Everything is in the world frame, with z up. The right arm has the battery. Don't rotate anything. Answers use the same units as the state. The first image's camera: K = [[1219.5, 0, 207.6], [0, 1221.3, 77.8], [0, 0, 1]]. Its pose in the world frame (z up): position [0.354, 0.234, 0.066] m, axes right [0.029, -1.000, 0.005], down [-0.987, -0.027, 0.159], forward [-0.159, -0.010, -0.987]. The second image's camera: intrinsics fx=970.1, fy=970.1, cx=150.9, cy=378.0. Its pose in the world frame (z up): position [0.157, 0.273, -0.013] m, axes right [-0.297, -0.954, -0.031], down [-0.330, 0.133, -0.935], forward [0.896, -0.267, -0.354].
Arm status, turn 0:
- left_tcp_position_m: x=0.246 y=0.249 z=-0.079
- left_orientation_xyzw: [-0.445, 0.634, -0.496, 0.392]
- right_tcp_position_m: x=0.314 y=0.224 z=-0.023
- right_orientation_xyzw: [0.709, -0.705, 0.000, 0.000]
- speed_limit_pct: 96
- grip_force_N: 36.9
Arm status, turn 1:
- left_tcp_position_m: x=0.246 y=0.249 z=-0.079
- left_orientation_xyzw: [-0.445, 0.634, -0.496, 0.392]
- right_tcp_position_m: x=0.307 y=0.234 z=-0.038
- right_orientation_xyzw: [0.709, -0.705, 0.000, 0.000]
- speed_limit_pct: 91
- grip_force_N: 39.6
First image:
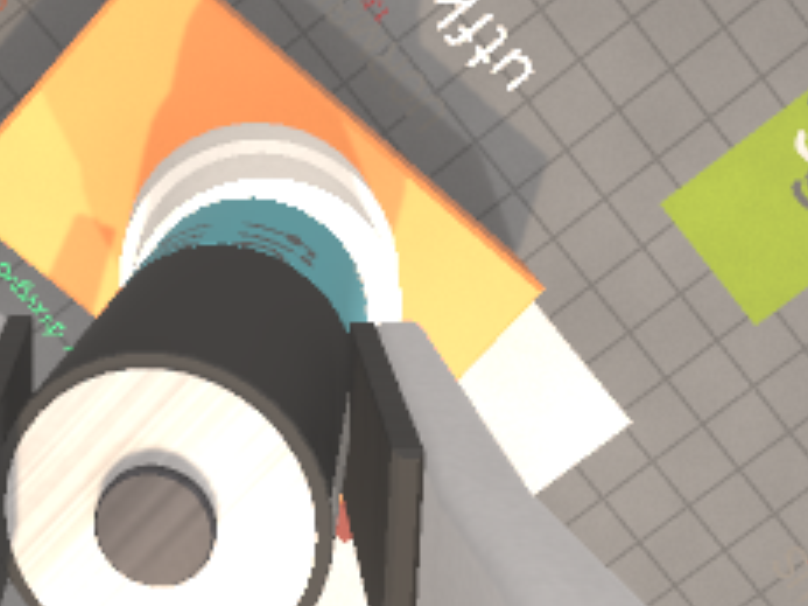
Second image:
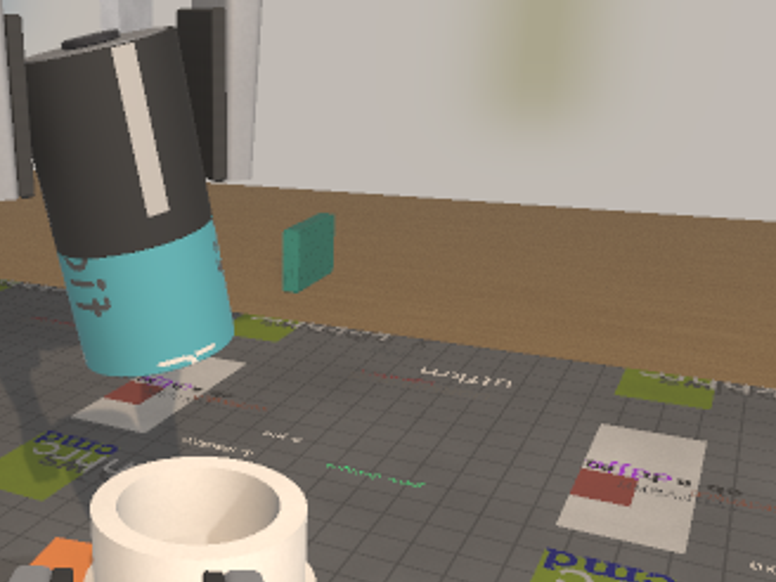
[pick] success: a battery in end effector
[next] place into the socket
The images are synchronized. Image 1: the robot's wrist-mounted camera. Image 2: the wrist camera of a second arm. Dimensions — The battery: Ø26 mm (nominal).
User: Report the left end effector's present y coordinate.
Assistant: 0.249
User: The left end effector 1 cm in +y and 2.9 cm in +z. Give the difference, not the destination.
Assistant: x=0.000 y=0.010 z=0.029
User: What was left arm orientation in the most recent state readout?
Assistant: [-0.445, 0.634, -0.496, 0.392]
